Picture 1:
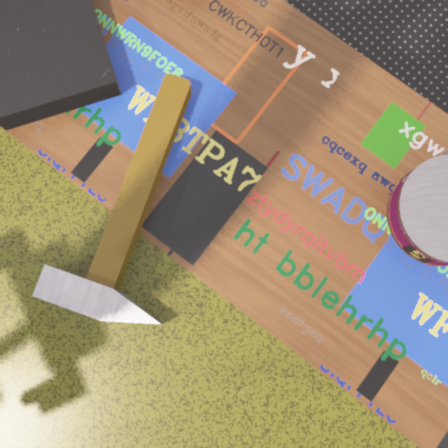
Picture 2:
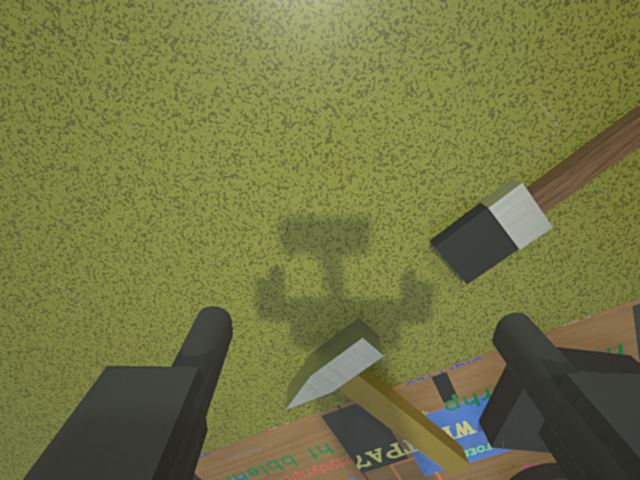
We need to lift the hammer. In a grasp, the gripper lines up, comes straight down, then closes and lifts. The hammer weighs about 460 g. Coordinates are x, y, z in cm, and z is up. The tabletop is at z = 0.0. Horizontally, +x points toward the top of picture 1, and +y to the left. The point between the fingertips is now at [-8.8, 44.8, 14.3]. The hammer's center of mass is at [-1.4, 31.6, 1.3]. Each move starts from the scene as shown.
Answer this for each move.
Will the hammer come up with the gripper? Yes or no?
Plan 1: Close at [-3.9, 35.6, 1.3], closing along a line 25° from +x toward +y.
No
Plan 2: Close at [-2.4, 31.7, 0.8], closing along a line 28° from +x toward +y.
Yes
